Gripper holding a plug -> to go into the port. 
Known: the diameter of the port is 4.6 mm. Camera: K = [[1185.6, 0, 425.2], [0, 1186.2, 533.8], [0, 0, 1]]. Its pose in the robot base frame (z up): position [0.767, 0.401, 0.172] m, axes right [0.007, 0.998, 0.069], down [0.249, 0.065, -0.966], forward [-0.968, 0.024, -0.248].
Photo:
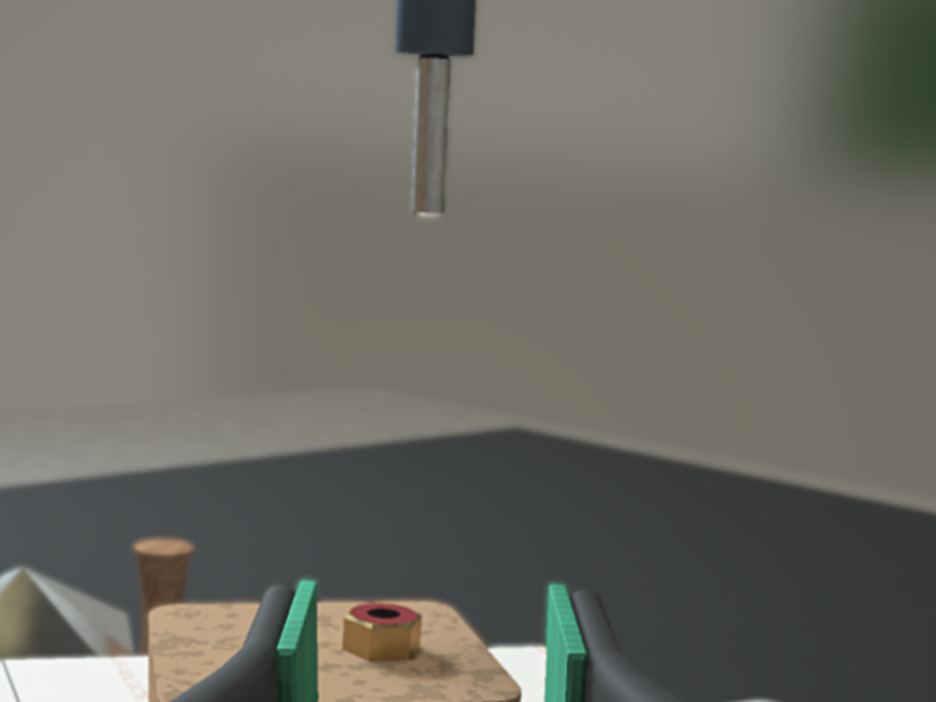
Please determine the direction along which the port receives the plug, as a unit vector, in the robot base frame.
[0.00, 0.00, -1.00]

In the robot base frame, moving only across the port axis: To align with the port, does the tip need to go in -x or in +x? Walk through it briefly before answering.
Move right ≈ -2.3 mm, along [0.00, 1.00, 0.00]
Move away from the camera ≈ 6.6 mm, along [-1.00, 0.00, 0.00]
x: -2.3 × 0.0 + 6.6 × -1.0 = -6.6 mm
Answer: -x

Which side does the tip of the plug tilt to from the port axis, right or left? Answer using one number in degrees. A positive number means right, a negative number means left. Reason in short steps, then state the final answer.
Tip at [427, 216]
20 mm back along its center line: [435, 35]
If it were straight, that would be at [439, 36]
The difference has a component of 4.7 px left
At about 8.76 px/mm, that's 4.7 / 8.76 = 0.5 mm
Its rear end leans asin(0.5 / 20) = 1° that way, so its tip points right
Answer: 1

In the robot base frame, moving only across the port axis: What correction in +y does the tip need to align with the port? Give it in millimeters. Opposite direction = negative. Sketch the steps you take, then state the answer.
Move right ≈ -2.3 mm, along [0.00, 1.00, 0.00]
Move away from the camera ≈ 6.6 mm, along [-1.00, 0.00, 0.00]
y: -2.3 × 1.0 + 6.6 × 0.0 = -2.3 mm
Answer: -2.3

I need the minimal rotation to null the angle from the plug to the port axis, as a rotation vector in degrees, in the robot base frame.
[-2, -4, 0]

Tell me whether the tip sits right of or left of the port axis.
Right

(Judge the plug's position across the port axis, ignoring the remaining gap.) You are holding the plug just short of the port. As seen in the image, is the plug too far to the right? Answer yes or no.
Yes

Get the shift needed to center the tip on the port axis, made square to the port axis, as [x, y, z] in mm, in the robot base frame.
[-6.6, -2.3, 0.0]

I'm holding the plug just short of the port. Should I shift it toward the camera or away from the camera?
I should shift it away from the camera.

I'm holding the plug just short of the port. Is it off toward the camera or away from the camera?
It's off toward the camera.

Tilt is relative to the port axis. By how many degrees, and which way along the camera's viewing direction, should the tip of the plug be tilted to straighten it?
4° toward the camera
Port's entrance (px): [383, 613]
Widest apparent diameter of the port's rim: 34 px
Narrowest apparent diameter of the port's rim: 11 px
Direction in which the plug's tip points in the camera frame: [-0.04, 0.95, 0.32]
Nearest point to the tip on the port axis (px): [408, 216]
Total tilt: 5°
